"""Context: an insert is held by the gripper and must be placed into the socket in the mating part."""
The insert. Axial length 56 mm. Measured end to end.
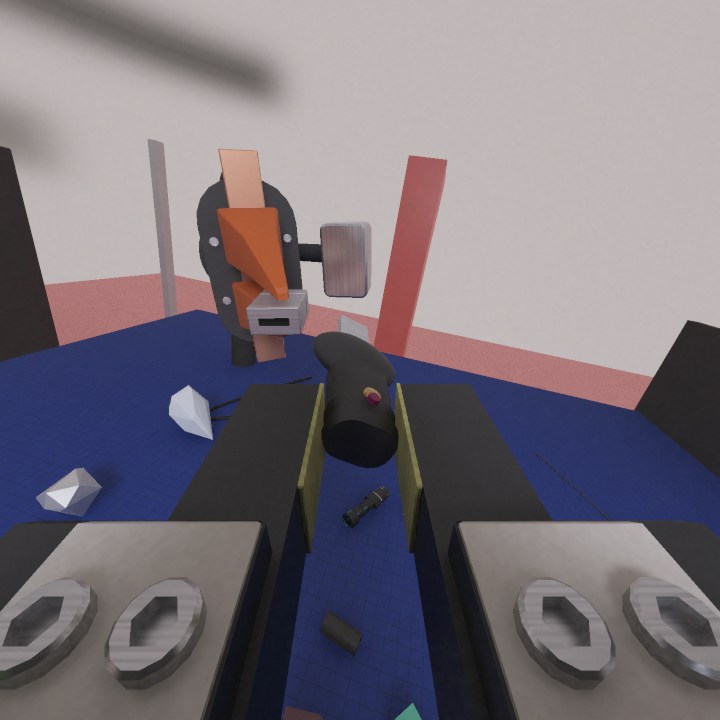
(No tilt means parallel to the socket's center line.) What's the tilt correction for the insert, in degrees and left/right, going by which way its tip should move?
1.7° right
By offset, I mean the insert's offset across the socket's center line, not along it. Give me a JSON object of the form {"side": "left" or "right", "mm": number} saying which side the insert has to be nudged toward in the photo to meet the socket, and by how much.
{"side": "left", "mm": 26}
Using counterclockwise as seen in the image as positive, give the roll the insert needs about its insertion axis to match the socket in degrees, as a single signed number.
29.0
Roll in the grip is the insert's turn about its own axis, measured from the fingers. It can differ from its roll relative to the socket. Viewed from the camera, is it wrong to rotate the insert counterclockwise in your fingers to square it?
No
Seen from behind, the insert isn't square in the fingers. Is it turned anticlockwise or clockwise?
clockwise
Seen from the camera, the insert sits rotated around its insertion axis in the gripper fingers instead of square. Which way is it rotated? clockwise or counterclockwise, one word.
clockwise
